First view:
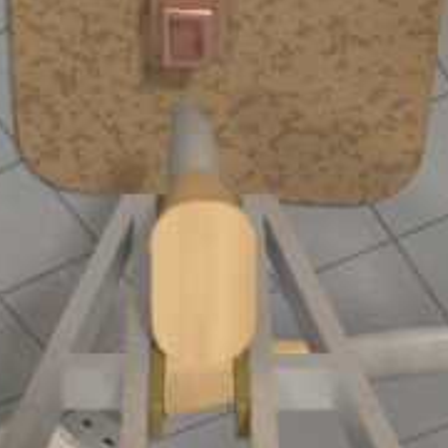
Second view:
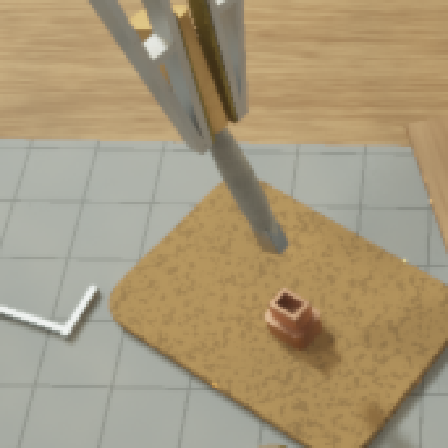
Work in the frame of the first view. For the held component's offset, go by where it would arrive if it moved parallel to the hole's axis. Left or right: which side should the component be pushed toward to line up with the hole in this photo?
left

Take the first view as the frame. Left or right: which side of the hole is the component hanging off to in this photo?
right

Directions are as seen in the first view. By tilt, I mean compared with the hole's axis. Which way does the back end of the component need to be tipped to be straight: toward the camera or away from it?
The back end needs to be tipped away from the camera.

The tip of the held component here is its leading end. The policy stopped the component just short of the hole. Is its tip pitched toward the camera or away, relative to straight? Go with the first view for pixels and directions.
Its tip is pitched away from the camera.

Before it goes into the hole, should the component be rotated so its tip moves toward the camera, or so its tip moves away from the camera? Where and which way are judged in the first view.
It should be rotated so its tip moves toward the camera.

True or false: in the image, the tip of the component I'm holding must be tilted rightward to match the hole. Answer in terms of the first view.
True

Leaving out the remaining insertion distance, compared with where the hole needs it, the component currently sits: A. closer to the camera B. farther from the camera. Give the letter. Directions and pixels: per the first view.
A
